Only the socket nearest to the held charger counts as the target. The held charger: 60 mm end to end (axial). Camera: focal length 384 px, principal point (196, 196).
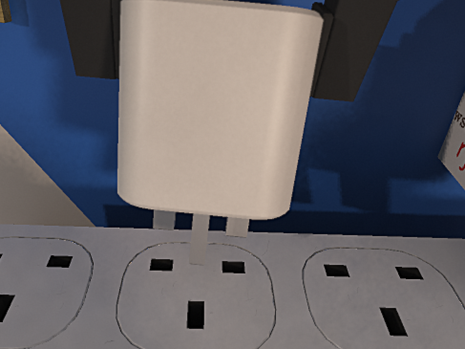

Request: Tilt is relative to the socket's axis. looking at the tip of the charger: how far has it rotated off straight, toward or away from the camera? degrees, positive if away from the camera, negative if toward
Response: -20°

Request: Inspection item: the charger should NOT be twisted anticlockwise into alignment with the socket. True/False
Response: False

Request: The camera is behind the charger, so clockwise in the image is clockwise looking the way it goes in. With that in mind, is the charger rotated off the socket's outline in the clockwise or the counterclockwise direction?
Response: It's rotated off in the clockwise direction.

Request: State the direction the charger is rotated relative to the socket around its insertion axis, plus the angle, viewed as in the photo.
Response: clockwise, 2°

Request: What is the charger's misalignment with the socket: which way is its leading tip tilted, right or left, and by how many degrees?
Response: Left, 4 degrees

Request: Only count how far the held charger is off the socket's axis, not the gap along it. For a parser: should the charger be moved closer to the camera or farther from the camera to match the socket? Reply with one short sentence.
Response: It should be moved closer to the camera.
